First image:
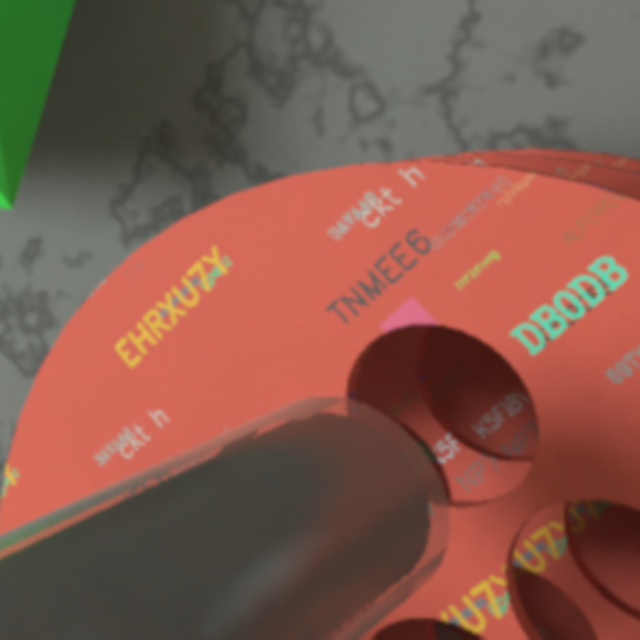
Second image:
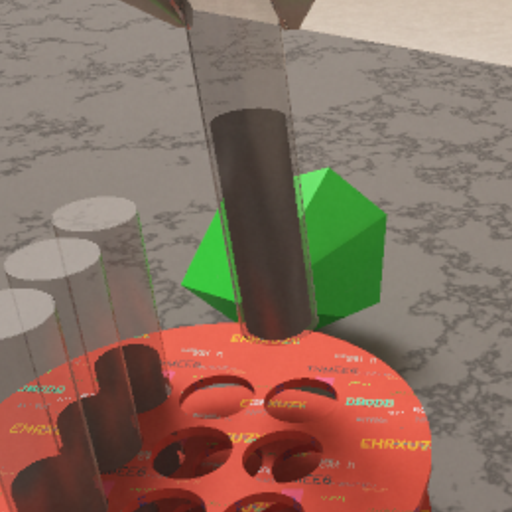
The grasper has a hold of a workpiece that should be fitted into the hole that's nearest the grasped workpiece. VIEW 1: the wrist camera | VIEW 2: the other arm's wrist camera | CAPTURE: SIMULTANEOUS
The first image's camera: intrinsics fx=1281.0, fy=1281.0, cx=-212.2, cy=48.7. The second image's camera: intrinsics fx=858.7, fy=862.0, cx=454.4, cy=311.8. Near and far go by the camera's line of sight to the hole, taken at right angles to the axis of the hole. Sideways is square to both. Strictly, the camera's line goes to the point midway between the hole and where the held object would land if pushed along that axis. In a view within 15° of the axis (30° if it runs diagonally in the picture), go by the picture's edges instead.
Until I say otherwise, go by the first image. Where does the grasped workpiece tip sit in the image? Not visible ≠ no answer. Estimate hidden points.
(346, 495)
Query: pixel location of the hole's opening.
(437, 414)
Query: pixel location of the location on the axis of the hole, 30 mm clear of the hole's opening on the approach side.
(349, 463)
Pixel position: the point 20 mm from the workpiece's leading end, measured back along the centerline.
(266, 544)
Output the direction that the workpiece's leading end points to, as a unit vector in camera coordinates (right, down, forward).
[0.71, -0.01, 0.70]
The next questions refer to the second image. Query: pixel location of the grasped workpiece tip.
(279, 326)
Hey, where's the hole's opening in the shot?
(300, 399)
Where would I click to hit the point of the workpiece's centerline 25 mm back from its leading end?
(268, 251)
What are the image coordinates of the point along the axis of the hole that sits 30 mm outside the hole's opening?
(293, 318)
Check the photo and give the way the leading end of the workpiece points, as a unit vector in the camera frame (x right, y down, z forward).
[0.02, 0.85, 0.52]
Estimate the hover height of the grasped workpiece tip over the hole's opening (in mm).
28.3
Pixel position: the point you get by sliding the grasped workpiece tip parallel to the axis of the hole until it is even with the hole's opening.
(287, 403)
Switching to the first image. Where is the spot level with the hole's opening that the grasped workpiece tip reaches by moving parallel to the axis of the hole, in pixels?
(429, 445)
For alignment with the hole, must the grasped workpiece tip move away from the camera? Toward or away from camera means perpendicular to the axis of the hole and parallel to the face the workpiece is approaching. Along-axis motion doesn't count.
no
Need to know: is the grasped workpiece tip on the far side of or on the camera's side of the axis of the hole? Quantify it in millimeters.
3.4 mm to the far side
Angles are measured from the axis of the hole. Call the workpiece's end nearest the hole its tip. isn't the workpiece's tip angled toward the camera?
yes
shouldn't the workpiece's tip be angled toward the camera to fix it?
no
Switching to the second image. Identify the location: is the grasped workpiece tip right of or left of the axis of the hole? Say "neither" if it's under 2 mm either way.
left
